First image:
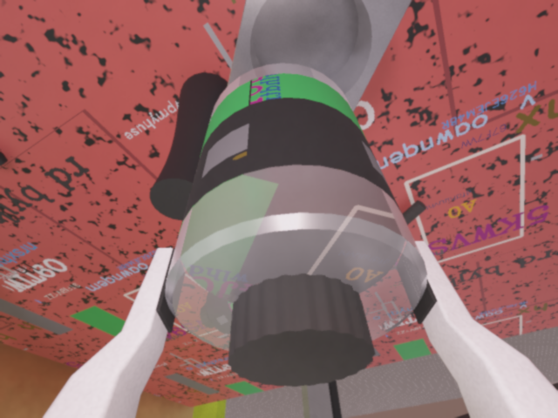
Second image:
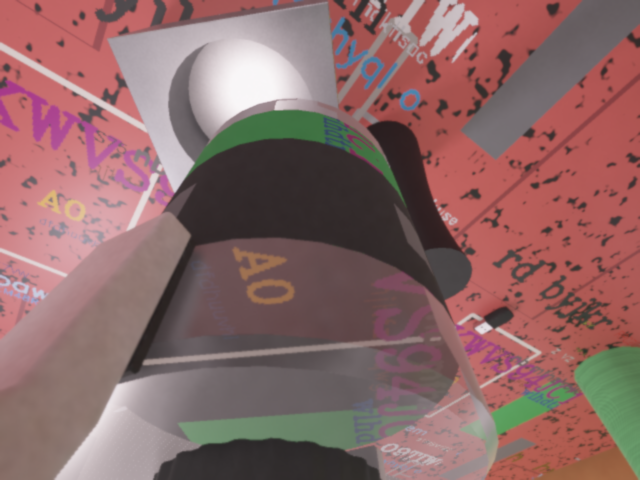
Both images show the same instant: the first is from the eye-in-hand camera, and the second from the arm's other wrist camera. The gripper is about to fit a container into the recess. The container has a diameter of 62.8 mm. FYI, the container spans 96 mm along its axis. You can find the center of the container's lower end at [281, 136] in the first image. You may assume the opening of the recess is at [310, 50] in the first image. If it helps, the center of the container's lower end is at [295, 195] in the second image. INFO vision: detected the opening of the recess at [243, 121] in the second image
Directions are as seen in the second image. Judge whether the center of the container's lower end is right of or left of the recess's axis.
right
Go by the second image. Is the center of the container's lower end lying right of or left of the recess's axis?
right
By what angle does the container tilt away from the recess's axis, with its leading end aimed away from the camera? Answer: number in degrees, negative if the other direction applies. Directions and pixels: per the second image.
0
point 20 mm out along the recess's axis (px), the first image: [315, 63]
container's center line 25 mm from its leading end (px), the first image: [284, 169]
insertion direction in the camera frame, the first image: [-0.04, -0.68, 0.73]
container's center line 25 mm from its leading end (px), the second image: [292, 239]
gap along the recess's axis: 54.0 mm
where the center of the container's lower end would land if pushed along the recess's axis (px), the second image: [300, 137]
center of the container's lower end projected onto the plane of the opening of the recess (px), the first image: [277, 88]
